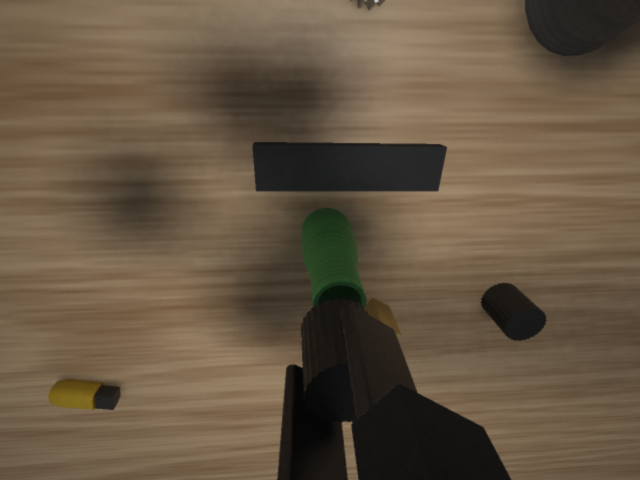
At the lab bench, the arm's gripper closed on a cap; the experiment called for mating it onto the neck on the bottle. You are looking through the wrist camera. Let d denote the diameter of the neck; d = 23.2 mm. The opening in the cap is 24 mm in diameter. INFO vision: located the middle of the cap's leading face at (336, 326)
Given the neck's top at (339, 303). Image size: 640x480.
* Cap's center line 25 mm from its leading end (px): (346, 380)
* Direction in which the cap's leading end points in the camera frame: [-0.09, -0.45, 0.89]
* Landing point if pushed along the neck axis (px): (333, 310)

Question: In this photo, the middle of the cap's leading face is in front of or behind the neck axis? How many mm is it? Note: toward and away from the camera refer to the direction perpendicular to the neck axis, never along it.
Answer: Behind, 2.9 mm

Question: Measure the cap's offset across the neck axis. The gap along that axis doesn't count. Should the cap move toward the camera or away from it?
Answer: toward

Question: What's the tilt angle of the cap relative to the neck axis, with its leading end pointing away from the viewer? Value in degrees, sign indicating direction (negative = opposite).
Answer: 0
